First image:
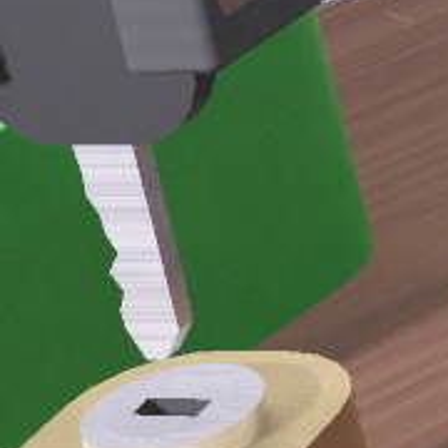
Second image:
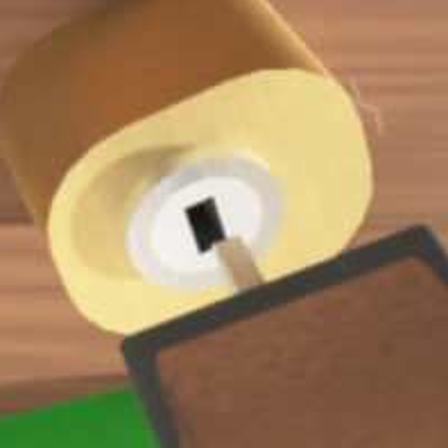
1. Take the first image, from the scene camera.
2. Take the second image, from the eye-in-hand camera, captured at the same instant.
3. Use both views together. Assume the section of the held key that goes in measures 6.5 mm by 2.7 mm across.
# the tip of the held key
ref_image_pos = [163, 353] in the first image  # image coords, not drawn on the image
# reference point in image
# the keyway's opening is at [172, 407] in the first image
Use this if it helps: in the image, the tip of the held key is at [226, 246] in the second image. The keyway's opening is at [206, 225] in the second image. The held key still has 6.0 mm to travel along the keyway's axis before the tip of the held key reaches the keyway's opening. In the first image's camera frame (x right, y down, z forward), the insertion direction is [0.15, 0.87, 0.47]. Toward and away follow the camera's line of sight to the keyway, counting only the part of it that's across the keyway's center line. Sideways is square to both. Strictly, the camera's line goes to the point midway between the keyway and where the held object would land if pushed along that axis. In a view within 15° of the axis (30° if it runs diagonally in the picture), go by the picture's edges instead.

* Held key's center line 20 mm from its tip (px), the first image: [112, 152]
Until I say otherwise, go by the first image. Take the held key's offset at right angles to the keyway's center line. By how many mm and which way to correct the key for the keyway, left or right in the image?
0.6 mm left
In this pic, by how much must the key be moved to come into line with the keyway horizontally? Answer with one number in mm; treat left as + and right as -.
+0.6 mm
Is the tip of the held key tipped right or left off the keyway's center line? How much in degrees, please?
2° left
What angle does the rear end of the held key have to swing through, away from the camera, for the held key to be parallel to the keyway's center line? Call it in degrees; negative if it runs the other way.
-2
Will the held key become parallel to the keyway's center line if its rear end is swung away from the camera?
No
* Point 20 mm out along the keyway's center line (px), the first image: [115, 216]
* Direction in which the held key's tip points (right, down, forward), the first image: [0.13, 0.89, 0.43]
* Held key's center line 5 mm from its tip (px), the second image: [240, 273]
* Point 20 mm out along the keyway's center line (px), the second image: [273, 330]
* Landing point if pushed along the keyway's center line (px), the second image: [207, 217]
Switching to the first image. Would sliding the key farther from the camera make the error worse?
No
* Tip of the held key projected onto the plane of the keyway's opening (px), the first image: [180, 409]
